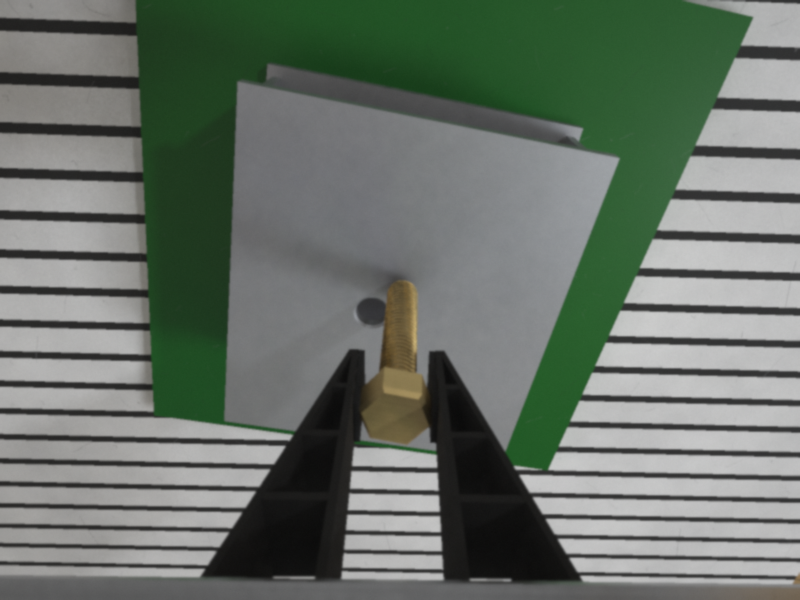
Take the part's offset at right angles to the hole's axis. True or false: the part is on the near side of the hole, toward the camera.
True
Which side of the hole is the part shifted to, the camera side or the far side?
The camera side, 9.7 mm.
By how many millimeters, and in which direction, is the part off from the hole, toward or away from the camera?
9.7 mm toward the camera
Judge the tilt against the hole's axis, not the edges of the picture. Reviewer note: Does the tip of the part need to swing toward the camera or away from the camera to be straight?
The tip needs to swing 2° toward the camera.
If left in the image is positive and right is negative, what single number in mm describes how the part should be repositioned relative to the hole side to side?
+9.8 mm
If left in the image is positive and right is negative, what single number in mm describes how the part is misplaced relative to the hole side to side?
-9.8 mm
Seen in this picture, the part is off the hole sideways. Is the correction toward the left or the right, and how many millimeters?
Toward the left, 9.8 mm
